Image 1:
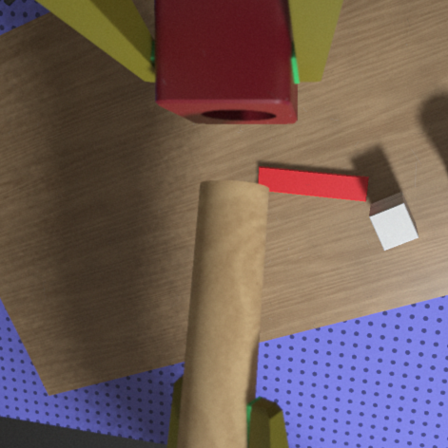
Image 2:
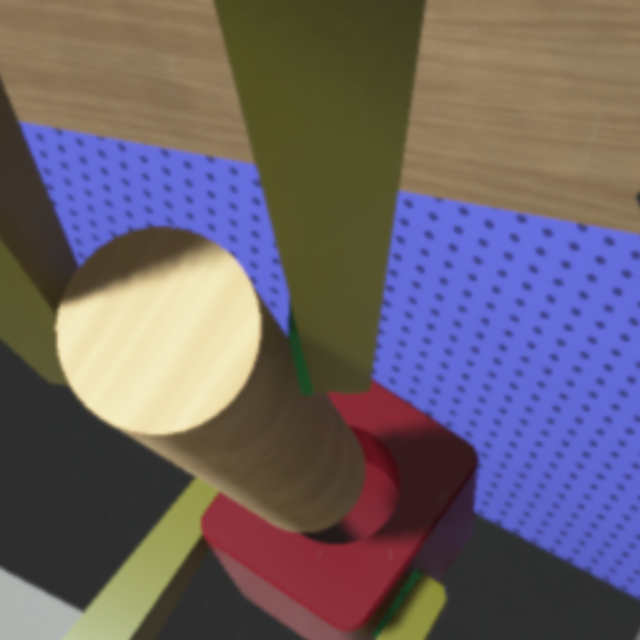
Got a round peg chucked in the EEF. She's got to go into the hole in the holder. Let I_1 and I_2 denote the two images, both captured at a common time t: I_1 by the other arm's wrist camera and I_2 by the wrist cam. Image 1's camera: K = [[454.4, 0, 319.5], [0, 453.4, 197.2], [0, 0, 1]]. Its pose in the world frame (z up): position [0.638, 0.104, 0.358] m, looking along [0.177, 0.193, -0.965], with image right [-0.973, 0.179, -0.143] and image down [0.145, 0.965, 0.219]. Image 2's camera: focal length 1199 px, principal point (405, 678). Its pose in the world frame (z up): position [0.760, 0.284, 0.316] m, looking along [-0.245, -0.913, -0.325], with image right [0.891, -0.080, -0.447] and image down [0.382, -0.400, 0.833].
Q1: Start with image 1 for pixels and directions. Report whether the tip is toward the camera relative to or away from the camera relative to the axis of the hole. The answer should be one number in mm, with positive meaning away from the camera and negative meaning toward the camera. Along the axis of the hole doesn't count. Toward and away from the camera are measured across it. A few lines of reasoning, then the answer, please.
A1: Image 1: tip at (235, 186), hole at (239, 115)
Image 2: tip at (304, 471), hole at (337, 483)
Let g be the gap along the axis, d the offset away from image 1's camera, and s the offset to the right in image 1
s ≈ -1.4 mm
In image 1 it looks 20.5 mm out along the axis: 0.99 g + 0.15 d = 20.5
In image 2 it looks -4.6 mm across the axis (right is positive): 0.86 d - 0.5 s = -4.6
Solving: g = 21.6 mm, d = -6.2 mm
Final answer: -6.2

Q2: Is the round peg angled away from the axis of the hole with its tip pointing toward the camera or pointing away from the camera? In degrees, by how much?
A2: Away, 10 deg

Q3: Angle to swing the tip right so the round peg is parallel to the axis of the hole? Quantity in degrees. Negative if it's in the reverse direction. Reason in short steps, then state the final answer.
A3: Tip at (235, 186)
50 mm back along its center line: (221, 364)
If it were straight, that would be at (235, 355)
The difference has a component of 13.8 px left
At about 3.58 px/mm, that's 13.8 / 3.58 = 3.9 mm
Its tail end leans asin(3.9 / 50) = 4° that way, so its tip points right
Final answer: -4

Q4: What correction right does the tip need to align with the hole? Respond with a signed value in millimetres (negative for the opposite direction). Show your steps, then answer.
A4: Tip at (235, 186), hole at (239, 115)
Gap along the axis ≈ 21.6 mm
Pushed straight in, it lands at (234, 112)
Its miss has a component of 4.7 px left
Scale that way ≈ 3.42 px/mm
Offset = 4.7 / 3.42 = 1.4 mm
Final answer: 1.4

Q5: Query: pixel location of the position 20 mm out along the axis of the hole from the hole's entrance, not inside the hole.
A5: (239, 181)

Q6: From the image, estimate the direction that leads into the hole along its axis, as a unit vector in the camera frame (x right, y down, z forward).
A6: [0.00, -1.00, -0.03]

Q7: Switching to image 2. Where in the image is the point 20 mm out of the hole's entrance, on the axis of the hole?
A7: (326, 443)

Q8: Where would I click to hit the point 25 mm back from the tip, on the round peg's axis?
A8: (272, 440)

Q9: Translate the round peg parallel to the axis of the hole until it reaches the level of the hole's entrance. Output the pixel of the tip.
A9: (317, 512)
